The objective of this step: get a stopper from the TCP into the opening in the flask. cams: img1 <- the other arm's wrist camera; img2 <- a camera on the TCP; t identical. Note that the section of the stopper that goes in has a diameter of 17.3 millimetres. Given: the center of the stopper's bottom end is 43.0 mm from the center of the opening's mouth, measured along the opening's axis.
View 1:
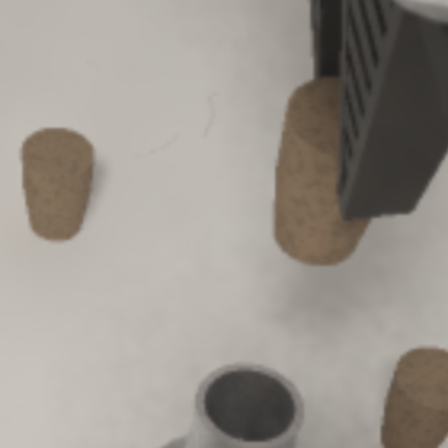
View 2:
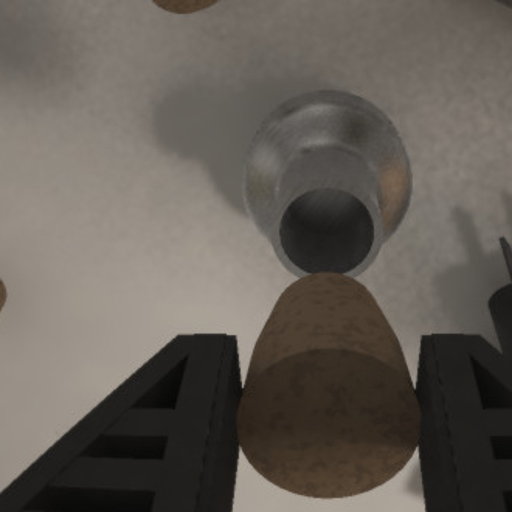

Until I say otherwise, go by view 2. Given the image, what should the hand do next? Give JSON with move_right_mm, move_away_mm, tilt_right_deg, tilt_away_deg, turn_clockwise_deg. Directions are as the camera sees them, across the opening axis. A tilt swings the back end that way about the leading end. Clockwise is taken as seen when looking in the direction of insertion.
{"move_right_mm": 0.0, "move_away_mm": 3.8, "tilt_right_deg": -1, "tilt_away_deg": 0, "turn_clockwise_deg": 0}
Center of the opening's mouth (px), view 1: (249, 405)
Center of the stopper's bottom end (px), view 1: (314, 235)
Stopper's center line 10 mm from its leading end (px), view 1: (328, 186)
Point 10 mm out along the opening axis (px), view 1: (258, 370)
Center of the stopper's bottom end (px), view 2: (326, 322)
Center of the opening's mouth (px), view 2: (326, 233)
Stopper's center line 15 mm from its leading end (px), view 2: (328, 385)
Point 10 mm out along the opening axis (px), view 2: (326, 253)
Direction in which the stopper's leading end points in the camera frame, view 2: [-0.01, -0.49, 0.87]
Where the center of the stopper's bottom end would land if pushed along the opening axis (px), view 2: (327, 213)
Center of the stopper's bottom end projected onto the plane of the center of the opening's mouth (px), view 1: (269, 405)
